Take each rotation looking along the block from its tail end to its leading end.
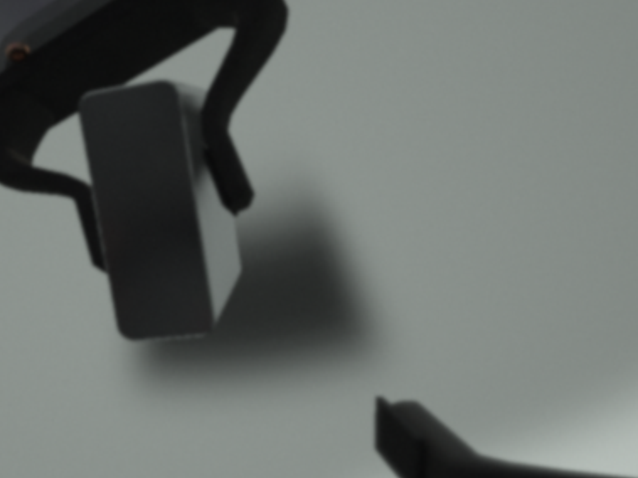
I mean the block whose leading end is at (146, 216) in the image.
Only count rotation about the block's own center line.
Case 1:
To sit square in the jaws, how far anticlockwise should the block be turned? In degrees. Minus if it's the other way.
-19
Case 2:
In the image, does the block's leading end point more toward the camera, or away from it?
Toward
